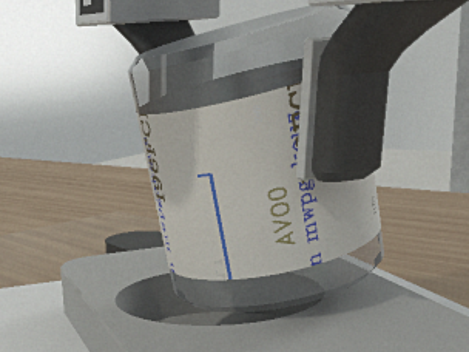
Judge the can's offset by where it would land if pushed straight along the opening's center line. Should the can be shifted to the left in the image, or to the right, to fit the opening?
It should be shifted to the left.
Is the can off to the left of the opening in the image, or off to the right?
It's off to the right.
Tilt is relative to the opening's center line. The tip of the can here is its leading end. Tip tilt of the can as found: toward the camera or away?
As found, the tip is tilted 3° away from the camera.
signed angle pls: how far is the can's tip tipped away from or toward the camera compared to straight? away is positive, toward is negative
+3°
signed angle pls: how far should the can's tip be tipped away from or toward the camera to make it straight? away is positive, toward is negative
-3°
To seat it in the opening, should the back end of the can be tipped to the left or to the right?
right
